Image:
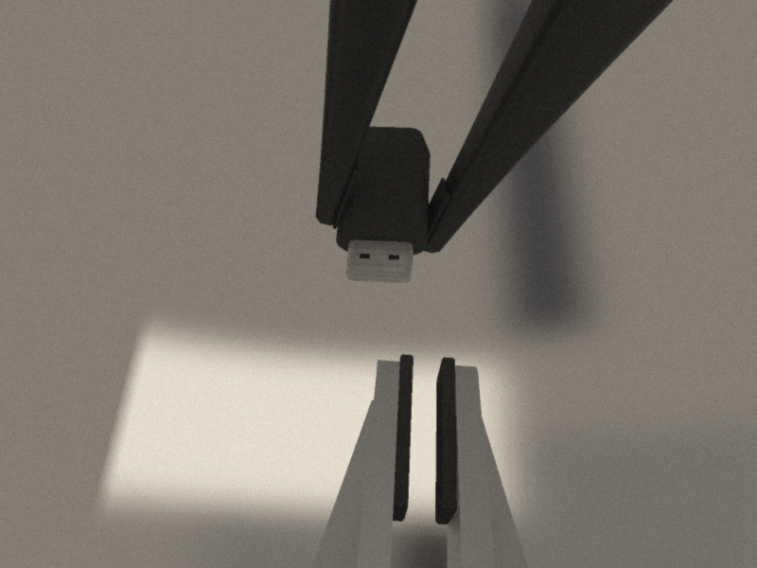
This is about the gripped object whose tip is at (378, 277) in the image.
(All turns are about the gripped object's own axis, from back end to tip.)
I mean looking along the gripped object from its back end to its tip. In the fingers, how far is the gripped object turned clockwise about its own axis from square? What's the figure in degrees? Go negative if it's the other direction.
+22
